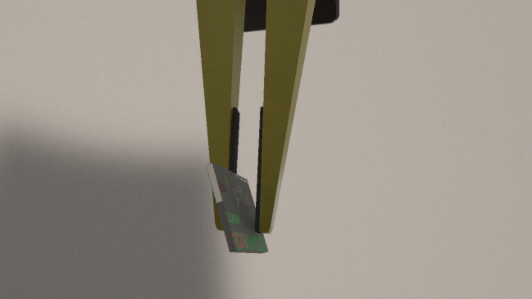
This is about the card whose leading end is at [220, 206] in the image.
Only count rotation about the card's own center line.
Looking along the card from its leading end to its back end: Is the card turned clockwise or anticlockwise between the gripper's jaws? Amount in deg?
anticlockwise, 19°
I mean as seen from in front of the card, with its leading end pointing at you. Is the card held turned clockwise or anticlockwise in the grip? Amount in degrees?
anticlockwise, 19°
